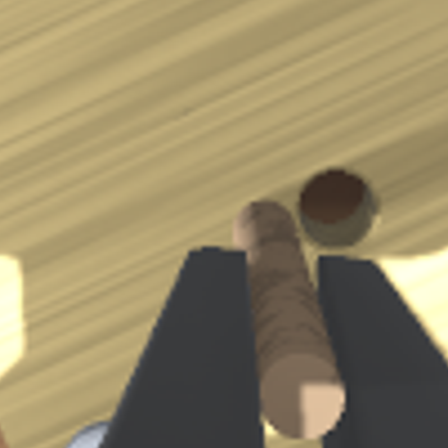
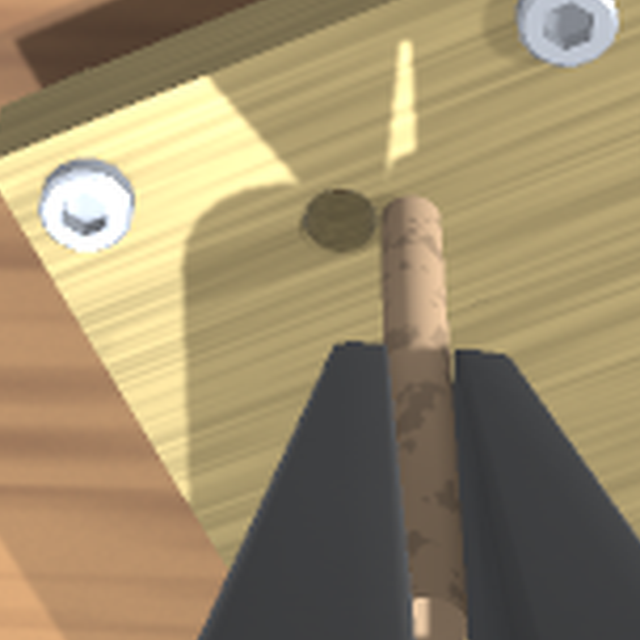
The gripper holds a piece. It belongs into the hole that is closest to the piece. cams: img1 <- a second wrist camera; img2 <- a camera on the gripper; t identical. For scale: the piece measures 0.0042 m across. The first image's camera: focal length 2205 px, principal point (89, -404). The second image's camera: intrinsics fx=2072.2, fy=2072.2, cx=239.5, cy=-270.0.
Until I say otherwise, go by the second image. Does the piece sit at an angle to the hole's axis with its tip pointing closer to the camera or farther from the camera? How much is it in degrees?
0 degrees
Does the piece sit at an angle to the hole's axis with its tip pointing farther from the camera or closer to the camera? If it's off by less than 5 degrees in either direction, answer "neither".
neither
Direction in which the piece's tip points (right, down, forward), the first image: [0.03, 0.07, 1.00]
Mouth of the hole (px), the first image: (337, 210)
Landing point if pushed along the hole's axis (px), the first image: (263, 227)
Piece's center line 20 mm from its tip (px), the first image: (281, 308)
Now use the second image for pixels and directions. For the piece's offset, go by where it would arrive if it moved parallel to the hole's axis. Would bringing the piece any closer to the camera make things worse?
Yes
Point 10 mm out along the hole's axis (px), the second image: (338, 311)
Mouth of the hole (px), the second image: (339, 223)
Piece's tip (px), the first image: (264, 231)
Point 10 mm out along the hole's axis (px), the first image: (350, 245)
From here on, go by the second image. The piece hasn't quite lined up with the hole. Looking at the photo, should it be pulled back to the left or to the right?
It should be pulled back to the left.
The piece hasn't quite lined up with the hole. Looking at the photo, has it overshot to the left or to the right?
It has overshot to the right.
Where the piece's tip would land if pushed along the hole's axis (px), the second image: (409, 211)
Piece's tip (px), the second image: (410, 221)
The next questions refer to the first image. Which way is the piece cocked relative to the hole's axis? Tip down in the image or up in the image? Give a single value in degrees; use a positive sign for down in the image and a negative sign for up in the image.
0
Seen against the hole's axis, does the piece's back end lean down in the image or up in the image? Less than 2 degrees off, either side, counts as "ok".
ok
